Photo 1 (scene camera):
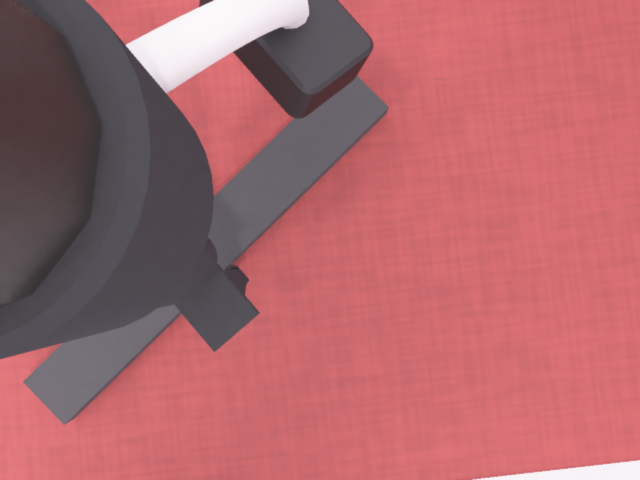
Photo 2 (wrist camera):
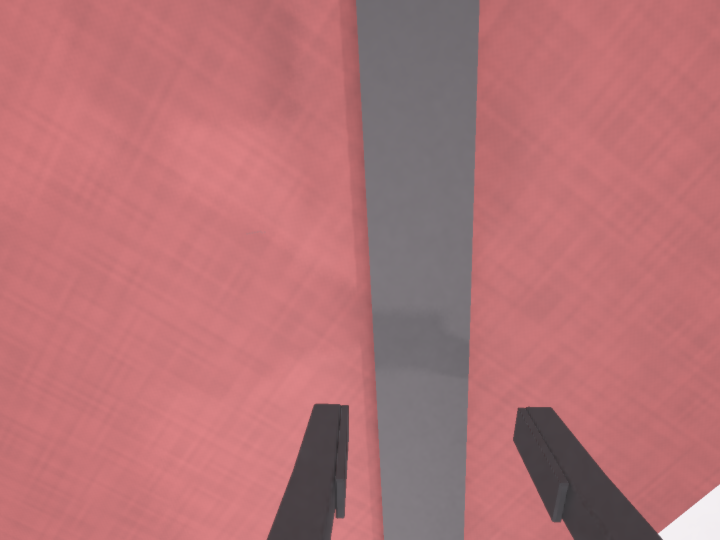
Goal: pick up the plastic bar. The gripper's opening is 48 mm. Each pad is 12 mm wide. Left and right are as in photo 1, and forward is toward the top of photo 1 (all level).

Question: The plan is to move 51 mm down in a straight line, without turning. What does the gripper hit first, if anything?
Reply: The table
